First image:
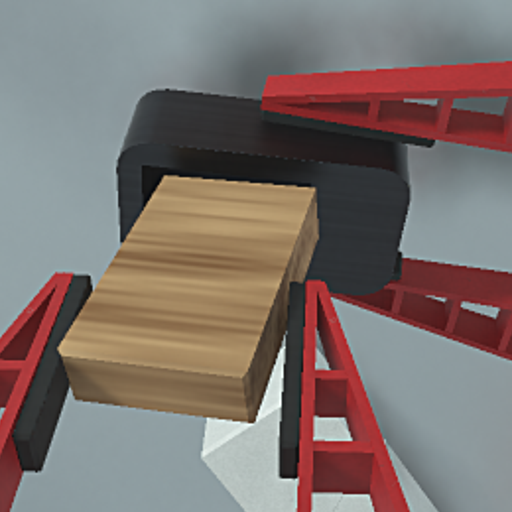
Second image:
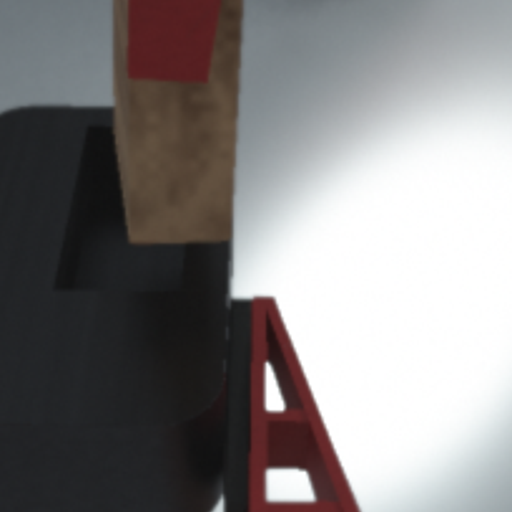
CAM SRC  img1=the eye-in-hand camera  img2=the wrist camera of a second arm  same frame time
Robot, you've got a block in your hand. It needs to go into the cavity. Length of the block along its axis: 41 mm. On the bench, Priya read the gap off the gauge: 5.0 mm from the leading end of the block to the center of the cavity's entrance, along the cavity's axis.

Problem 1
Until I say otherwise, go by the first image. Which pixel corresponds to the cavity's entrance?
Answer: (225, 203)
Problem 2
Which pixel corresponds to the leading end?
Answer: (243, 204)
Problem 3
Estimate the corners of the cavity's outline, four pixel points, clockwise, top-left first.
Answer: (141, 164), (310, 183), (303, 239), (143, 222)
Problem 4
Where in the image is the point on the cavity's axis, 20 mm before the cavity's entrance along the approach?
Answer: (210, 286)
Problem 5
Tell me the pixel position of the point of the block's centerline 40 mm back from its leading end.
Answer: (157, 385)
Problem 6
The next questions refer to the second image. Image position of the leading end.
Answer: (167, 184)
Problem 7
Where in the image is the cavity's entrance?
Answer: (130, 201)
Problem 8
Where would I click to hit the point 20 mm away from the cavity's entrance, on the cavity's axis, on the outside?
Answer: (117, 38)
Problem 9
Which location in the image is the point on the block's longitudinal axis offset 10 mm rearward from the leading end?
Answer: (169, 93)
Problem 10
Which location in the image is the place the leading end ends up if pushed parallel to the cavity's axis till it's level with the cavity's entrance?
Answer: (169, 221)
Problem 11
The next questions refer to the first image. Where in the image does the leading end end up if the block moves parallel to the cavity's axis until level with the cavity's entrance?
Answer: (246, 185)
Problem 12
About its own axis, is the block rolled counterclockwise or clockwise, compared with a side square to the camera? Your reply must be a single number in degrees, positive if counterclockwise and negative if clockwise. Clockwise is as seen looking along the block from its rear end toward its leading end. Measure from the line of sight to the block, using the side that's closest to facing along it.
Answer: 25.9
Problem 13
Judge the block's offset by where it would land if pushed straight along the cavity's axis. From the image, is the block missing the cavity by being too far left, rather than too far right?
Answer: No
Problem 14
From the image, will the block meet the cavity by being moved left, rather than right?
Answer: Yes
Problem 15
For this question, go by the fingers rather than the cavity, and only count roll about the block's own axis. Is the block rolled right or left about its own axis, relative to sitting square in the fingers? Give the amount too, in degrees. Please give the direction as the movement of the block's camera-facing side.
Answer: Left, 4.5 degrees
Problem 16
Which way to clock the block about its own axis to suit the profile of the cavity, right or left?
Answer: Right
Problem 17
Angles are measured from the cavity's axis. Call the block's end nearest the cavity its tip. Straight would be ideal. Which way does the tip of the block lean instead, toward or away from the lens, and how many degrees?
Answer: Away from the lens, 1.5°
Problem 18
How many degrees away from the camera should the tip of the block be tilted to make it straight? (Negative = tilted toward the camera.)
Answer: -1.5°
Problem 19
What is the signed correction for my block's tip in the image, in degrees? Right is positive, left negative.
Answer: -10.6°
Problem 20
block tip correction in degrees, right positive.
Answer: -10.6
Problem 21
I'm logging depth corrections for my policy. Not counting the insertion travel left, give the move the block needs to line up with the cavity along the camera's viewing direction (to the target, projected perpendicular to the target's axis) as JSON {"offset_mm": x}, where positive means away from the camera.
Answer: {"offset_mm": 4.8}
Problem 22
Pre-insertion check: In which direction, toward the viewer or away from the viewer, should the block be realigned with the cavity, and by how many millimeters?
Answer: Away from the viewer, 4.8 mm
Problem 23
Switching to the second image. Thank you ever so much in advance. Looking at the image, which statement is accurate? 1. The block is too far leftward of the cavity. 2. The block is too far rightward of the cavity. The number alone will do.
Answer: 2
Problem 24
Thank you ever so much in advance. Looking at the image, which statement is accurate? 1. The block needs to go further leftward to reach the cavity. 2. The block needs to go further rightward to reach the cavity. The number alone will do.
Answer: 1
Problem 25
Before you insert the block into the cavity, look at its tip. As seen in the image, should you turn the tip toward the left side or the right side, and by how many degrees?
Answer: The right side, 3.5 degrees
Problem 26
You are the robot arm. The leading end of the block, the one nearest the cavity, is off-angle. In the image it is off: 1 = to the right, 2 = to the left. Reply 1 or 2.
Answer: 2
